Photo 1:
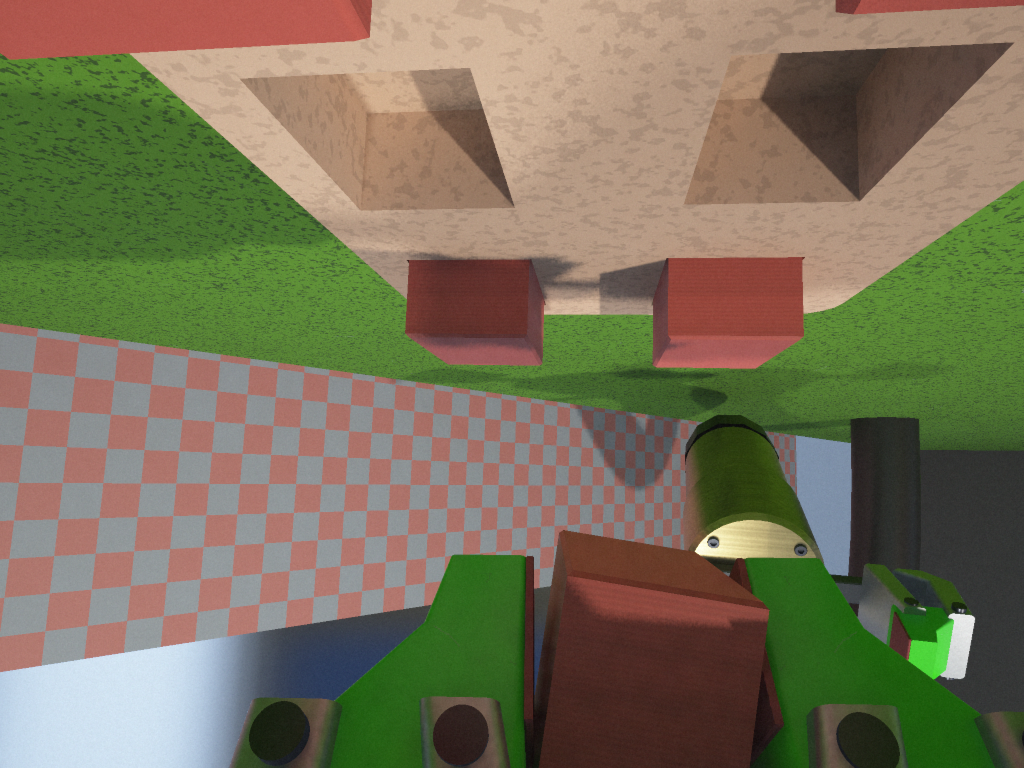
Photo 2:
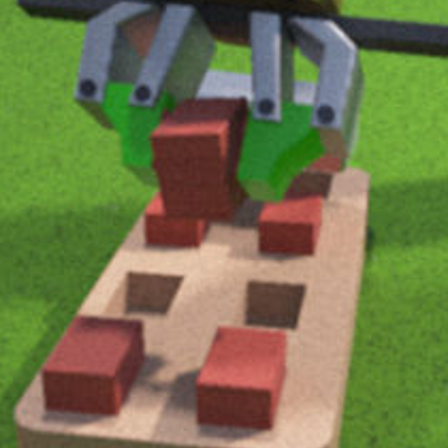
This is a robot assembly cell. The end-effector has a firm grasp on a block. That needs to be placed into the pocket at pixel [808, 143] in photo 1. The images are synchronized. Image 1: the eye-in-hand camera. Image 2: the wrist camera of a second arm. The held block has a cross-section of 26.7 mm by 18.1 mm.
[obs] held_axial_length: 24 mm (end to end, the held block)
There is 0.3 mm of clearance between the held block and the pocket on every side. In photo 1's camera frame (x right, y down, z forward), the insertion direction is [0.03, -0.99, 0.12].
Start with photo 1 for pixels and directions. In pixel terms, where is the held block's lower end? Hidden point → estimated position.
(644, 559)

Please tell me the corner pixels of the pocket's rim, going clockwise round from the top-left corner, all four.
(731, 55), (1014, 42), (859, 201), (683, 204)

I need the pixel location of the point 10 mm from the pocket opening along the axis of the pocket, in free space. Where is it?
(810, 250)

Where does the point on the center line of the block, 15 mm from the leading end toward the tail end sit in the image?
(625, 698)

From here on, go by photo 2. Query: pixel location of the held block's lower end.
(213, 199)

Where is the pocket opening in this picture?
(270, 304)

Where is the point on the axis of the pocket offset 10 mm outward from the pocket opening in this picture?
(270, 273)

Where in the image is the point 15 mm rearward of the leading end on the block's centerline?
(205, 146)

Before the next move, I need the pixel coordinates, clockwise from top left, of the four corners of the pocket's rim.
(247, 280), (307, 284), (296, 330), (230, 325)

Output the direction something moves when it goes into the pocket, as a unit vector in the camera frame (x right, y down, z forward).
[-0.01, 0.92, 0.39]

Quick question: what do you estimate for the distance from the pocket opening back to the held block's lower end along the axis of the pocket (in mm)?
40

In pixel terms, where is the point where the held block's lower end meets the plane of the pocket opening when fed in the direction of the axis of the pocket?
(216, 328)

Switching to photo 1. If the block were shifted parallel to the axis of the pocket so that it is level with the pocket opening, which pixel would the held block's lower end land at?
(647, 213)

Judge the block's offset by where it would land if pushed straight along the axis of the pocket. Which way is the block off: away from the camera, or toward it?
away

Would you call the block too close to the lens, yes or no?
No

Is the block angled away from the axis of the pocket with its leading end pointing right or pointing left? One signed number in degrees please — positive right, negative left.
7.6

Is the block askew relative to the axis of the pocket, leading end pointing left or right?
right

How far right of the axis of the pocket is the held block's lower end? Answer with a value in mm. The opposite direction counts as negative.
-16

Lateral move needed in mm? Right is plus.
16 mm

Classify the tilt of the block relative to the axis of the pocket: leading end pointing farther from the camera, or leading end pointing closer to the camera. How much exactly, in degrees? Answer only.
0.7° closer

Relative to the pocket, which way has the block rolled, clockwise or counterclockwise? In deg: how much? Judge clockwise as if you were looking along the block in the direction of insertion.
5.2° clockwise

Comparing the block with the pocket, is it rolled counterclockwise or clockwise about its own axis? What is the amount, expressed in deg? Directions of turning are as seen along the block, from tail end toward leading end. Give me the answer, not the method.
5.2° clockwise
